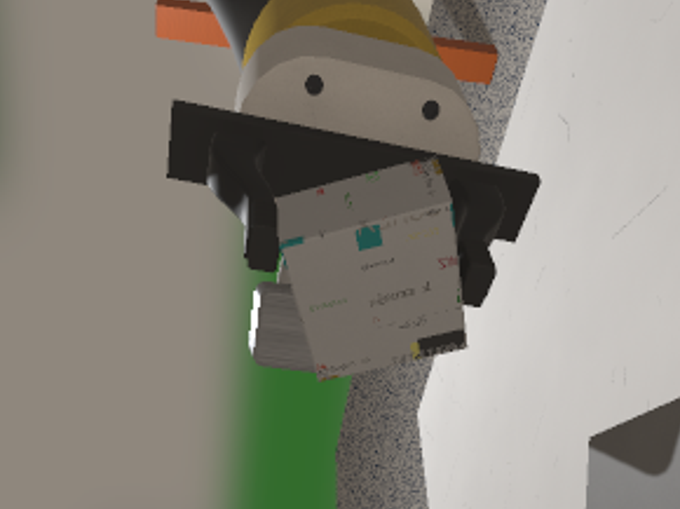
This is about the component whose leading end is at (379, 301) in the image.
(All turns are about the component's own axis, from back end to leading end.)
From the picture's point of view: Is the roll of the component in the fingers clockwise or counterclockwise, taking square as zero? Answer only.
counterclockwise
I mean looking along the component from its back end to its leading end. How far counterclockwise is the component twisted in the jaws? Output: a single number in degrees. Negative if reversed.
-26
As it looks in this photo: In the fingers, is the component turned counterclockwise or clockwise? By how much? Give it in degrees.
counterclockwise, 26°
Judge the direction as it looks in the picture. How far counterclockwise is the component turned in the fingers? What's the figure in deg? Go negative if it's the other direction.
26
